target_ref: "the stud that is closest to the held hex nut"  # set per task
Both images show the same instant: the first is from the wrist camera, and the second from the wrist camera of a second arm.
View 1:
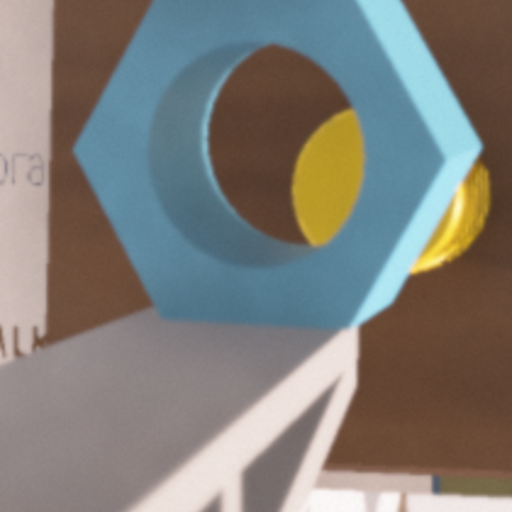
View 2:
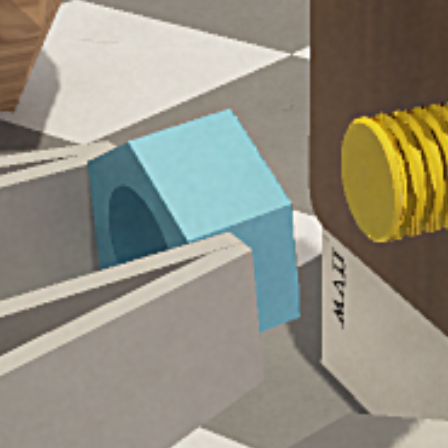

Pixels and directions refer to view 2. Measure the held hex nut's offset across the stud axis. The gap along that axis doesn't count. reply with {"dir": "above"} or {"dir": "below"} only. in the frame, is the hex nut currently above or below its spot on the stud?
{"dir": "below"}

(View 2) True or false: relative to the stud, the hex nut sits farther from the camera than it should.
True

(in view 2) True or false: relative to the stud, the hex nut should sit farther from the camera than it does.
False

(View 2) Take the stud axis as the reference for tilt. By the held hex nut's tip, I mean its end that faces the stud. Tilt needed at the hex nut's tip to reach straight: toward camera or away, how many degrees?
Toward, 3°

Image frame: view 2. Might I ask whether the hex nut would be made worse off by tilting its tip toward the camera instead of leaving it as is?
No

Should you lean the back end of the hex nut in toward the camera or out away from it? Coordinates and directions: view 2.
away

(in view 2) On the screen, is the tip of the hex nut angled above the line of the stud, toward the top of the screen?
Yes

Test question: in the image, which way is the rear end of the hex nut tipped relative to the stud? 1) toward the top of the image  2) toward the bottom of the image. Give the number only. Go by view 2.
2
